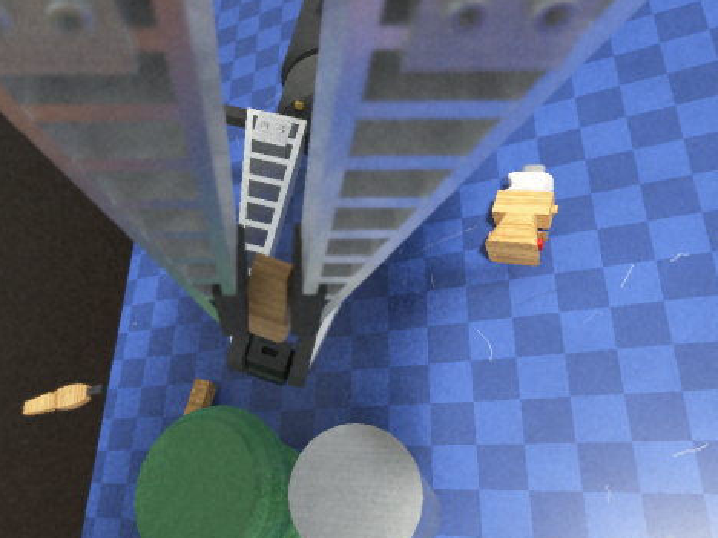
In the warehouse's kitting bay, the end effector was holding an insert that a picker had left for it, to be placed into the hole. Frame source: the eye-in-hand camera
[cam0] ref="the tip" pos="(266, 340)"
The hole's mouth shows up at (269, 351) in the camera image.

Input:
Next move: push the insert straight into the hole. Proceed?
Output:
No. Twist the insert 2.8° anticlockwise, as seen from its tail end. Shift the insert 1.0 mm to the right and 2.6 mm toward the top of the picture. Then guide it straight in.
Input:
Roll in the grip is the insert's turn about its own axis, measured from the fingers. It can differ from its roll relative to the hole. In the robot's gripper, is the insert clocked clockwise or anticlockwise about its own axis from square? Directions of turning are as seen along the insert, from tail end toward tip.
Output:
Clockwise
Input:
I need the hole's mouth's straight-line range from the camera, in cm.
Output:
23.7 cm
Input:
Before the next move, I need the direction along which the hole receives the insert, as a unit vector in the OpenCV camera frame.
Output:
[0.02, 0.29, 0.96]
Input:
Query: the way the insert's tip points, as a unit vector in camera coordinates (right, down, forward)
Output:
[-0.02, 0.27, 0.96]
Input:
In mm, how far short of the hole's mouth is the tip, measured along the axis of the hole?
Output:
Hard to tell from nearly end-on: roughly 13 to 38 mm. A side view would settle it.
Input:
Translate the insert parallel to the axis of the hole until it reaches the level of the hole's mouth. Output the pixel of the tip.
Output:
(267, 357)
